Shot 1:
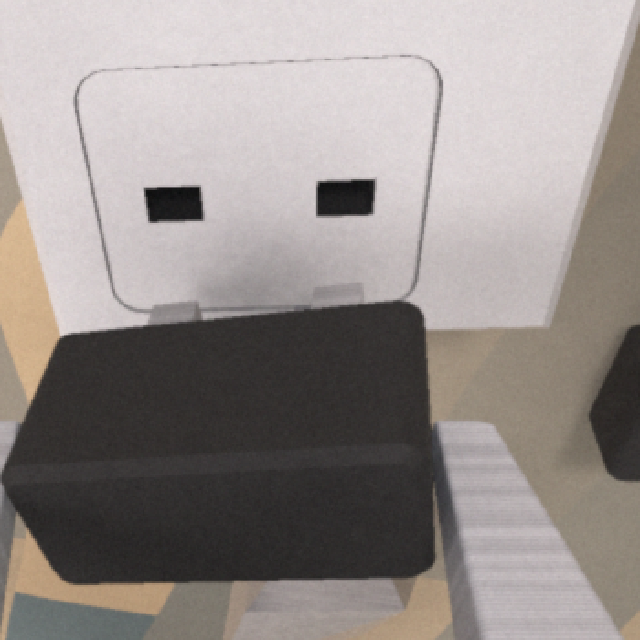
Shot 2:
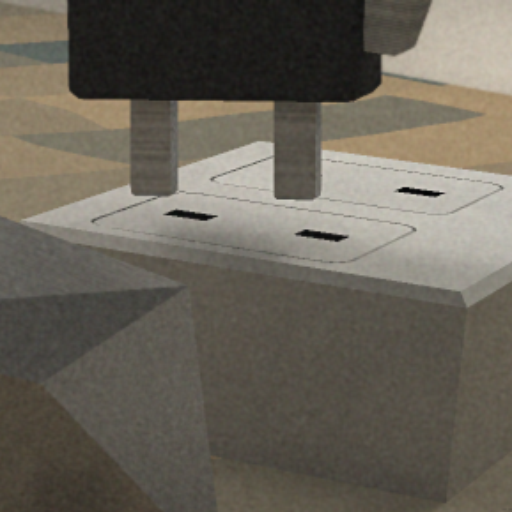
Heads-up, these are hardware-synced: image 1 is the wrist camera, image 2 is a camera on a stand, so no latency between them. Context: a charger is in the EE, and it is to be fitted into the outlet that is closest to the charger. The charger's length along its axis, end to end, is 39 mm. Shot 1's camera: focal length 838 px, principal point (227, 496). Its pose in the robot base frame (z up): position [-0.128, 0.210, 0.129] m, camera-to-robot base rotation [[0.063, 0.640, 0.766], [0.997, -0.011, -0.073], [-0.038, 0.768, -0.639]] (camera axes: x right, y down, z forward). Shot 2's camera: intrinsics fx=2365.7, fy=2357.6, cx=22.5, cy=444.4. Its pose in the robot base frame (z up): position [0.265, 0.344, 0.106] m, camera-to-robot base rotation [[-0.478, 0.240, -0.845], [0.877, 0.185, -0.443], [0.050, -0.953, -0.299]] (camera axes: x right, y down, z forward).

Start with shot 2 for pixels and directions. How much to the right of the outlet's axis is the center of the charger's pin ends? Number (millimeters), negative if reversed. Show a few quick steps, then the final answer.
Leading end at (225, 196), outlet at (255, 225)
Gap along the axis ≈ 6.2 mm
Pushed straight in, it lands at (222, 237)
Its miss has a component of 32.1 px to the left
Scale that way ≈ 6.58 px/mm
Offset = 32.1 / 6.58 = 4.9 mm
So: -4.9
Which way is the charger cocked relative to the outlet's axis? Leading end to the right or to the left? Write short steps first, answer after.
Leading end at (225, 196)
20 mm back along its center line: (225, 62)
If it were straight, that would be at (235, 63)
The difference has a component of 10.4 px to the left
At about 6.8 px/mm, that's 10.4 / 6.8 = 1.5 mm
Its back end leans asin(1.5 / 20) = 4° that way, so its leading end points to the right
So: right
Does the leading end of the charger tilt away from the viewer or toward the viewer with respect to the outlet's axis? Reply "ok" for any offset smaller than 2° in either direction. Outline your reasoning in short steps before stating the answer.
If it were straight, the charger would be seen about 79° from end-on
It's seen about 82° from end-on
Its back end leans 82 - 79 = 3° away from the viewer, so its leading end points toward the viewer
So: toward
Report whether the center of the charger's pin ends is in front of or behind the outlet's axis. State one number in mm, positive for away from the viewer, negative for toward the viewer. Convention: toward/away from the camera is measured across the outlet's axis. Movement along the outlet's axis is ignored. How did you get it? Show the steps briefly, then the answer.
Shot 2: leading end at (225, 196), outlet at (255, 225)
Shot 1: leading end at (257, 304), outlet at (259, 201)
Let g be the gap along the axis, d the offset away from shot 2's camera, and s the offset to the right in shot 2
s ≈ -4.9 mm
In shot 2 it looks 3.9 mm out along the axis: 0.98 g + 0.2 d = 3.9
In shot 1 it looks 13.0 mm out along the axis: 0.51 g - 0.77 d - 0.37 s = 13.0
Solving: g = 6.1 mm, d = -10.5 mm
So: -10.5
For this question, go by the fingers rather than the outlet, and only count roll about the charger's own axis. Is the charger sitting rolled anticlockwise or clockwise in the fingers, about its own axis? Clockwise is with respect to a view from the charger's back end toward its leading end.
anticlockwise
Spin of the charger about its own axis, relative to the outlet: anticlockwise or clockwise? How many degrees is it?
9° anticlockwise
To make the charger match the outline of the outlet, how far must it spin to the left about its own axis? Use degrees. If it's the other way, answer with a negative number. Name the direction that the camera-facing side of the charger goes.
9
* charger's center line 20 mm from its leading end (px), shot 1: (239, 405)
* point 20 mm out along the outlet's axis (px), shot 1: (256, 297)
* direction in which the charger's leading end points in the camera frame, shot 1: [0.13, -0.75, 0.65]
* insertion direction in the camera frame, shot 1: [0.04, -0.77, 0.64]
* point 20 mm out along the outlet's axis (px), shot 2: (265, 96)
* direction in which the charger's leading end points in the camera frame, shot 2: [0.02, 0.97, 0.23]
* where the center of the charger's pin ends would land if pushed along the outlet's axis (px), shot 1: (258, 276)
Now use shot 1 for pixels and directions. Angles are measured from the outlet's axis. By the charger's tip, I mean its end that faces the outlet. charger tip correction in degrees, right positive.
-5
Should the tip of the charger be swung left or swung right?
It should be swung left.
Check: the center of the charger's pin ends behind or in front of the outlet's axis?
behind
